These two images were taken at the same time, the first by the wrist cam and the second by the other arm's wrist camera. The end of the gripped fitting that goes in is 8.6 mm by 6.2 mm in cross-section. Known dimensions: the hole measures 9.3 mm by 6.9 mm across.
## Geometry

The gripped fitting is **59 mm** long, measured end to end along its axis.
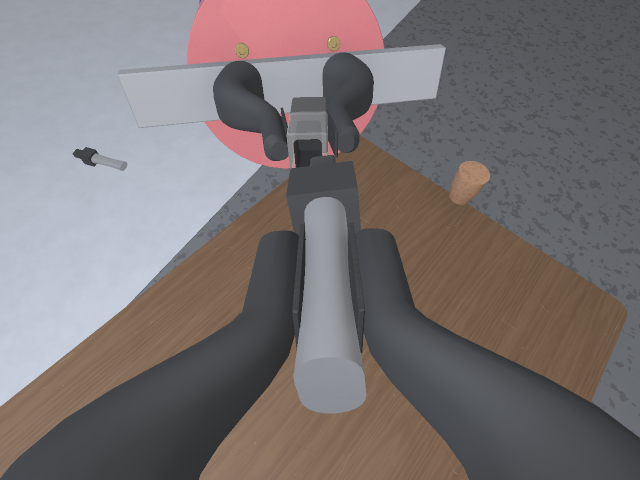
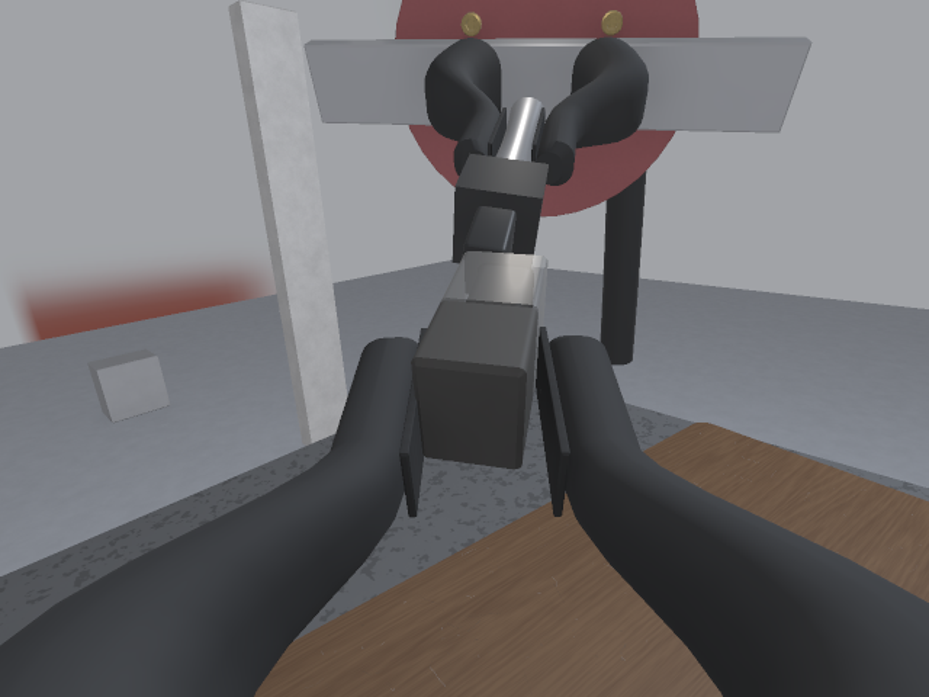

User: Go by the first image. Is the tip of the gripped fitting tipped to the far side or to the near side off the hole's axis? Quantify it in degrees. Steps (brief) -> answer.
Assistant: If it were straight, the gripped fitting would be seen about 32° from end-on
It's seen about 24° from end-on
Its rear end leans 32 - 24 = 8° to the near side, so its tip points to the far side
=> 8 degrees to the far side

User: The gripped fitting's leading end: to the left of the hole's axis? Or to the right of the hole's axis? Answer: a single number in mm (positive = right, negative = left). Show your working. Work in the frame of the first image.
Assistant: Tip at (324, 171), hole at (308, 156)
Gap along the axis ≈ 7.1 mm
Pushed straight in, it lands at (324, 157)
Its miss has a component of 16.3 px right
Scale that way ≈ 3.77 px/mm
Offset = 16.3 / 3.77 = 4.3 mm
=> 4.3

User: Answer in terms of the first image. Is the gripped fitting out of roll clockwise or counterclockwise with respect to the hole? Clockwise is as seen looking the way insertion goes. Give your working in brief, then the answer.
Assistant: Across its tip, its midline runs from (313, 173) to (336, 170)
Matched to the hole, that would run from (313, 171) to (336, 171)
So it's rolled about 6° counterclockwise
=> Counterclockwise
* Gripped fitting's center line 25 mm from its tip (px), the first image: (326, 226)
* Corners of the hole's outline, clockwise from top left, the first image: (294, 140), (320, 139), (321, 171), (296, 171)
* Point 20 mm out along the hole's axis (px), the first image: (305, 202)
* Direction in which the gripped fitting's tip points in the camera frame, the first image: [-0.02, -0.60, 0.80]
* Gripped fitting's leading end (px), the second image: (482, 273)
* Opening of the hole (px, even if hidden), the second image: (505, 297)
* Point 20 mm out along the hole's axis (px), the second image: (523, 237)
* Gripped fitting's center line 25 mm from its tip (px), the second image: (505, 194)
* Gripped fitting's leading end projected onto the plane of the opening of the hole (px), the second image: (472, 297)
